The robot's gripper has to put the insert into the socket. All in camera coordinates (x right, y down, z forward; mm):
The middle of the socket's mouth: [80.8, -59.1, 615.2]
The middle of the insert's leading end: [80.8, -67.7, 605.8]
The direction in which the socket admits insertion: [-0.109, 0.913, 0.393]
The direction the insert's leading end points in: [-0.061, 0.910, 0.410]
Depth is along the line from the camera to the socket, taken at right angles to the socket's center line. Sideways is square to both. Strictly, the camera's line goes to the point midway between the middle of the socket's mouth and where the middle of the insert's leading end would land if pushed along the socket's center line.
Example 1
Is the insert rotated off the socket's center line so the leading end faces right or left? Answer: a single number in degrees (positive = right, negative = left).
3
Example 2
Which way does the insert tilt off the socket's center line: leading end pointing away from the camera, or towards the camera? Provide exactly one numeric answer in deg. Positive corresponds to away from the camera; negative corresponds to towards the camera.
1
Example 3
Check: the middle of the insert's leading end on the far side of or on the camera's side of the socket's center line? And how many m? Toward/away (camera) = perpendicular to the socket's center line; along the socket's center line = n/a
0.0054 m to the camera's side
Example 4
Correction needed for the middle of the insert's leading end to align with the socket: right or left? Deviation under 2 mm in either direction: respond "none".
none
